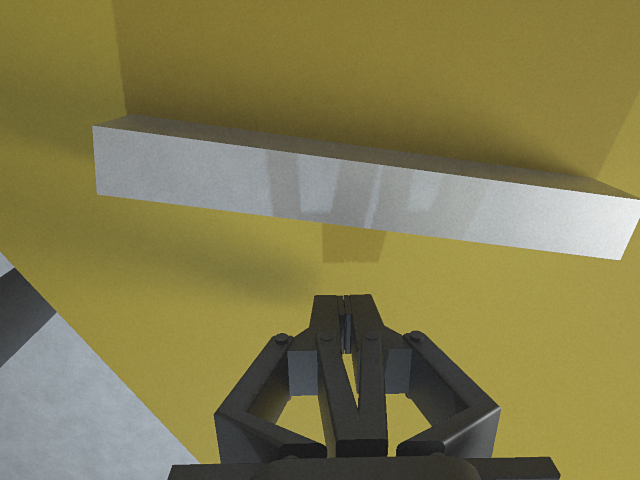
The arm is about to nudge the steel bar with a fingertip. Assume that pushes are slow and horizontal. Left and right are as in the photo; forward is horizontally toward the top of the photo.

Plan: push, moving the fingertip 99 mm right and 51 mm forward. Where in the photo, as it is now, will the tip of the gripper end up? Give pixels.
(612, 196)

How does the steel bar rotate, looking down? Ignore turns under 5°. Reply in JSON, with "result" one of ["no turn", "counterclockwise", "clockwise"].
{"result": "counterclockwise"}

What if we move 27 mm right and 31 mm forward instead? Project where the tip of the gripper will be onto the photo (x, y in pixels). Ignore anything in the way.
(414, 244)
